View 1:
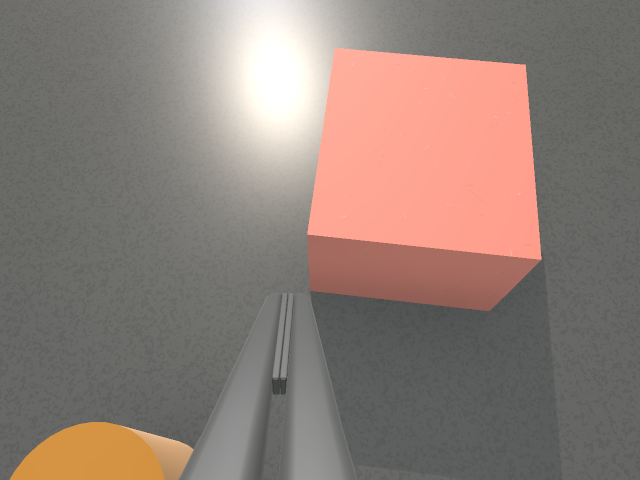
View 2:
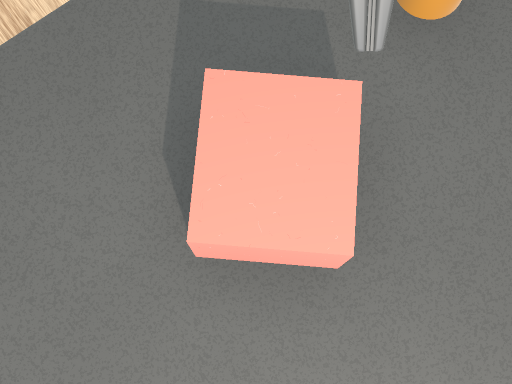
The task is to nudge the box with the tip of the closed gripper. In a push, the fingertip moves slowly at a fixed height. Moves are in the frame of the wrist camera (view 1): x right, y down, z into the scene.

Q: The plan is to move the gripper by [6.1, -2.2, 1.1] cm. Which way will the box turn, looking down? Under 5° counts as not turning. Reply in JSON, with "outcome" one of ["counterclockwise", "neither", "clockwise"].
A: {"outcome": "counterclockwise"}
